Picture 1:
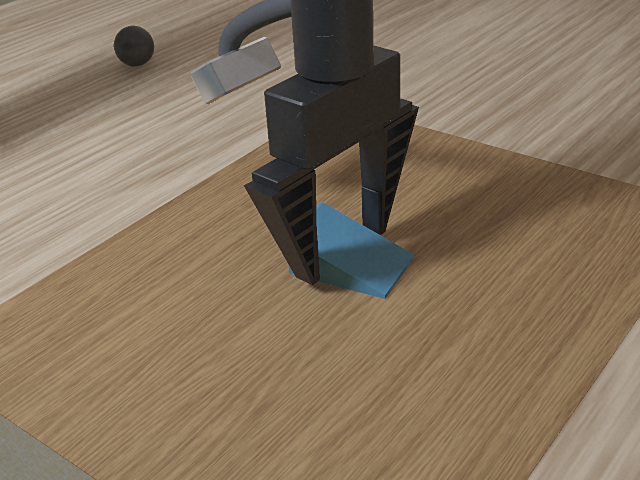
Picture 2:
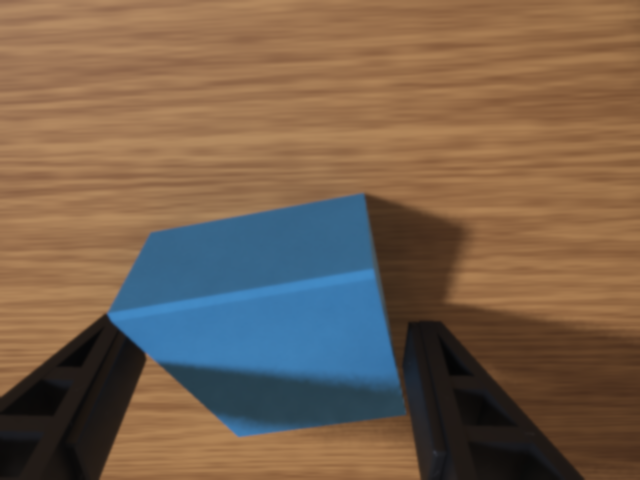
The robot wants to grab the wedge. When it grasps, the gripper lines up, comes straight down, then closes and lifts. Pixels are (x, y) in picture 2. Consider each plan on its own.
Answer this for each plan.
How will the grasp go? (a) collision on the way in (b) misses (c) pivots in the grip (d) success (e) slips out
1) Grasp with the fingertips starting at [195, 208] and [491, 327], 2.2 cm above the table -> e
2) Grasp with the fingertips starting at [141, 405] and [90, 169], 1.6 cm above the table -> e
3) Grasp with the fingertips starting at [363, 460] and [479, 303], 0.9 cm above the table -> e
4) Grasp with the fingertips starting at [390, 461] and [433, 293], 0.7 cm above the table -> e
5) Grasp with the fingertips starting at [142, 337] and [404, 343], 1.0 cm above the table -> d
